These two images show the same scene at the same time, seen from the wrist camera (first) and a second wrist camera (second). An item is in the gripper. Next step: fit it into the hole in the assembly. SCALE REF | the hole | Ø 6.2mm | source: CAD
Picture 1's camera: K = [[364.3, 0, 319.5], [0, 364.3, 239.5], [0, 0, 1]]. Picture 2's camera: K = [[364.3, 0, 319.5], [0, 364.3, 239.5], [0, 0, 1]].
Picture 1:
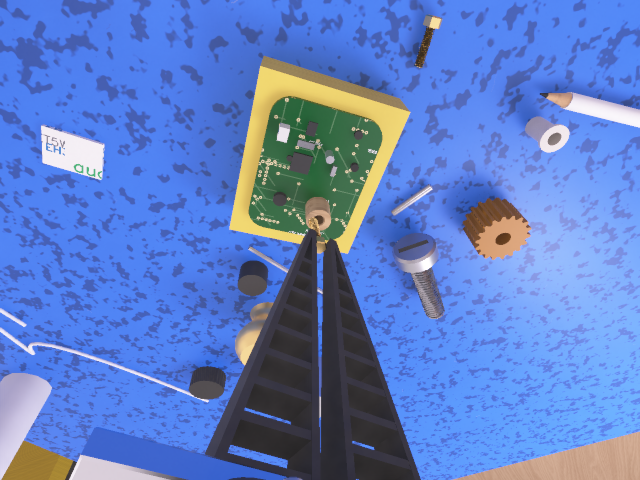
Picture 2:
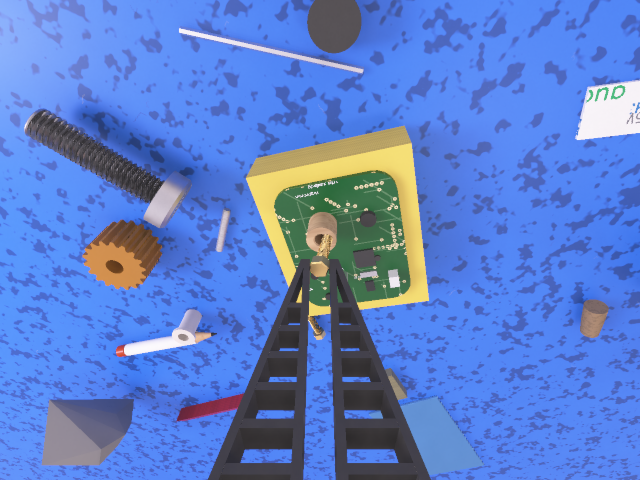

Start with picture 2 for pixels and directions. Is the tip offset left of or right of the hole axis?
Right
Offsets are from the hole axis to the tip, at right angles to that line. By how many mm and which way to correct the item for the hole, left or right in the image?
3 mm left
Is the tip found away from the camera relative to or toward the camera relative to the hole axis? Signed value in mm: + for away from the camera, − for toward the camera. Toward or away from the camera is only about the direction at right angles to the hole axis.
-2
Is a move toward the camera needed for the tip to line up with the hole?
No
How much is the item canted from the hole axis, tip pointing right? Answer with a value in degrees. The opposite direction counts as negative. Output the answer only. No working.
6
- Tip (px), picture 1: (312, 220)
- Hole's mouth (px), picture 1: (318, 220)
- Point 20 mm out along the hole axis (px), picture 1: (320, 242)
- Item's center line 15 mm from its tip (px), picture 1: (316, 237)
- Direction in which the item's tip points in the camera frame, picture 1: [-0.15, -0.64, 0.75]
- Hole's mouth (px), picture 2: (321, 240)
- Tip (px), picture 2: (327, 238)
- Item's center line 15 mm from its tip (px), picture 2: (321, 257)
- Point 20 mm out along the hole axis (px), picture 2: (318, 267)
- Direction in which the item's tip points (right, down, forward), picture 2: [0.17, -0.57, 0.81]
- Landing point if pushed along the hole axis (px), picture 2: (327, 237)
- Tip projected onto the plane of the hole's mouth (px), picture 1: (312, 220)
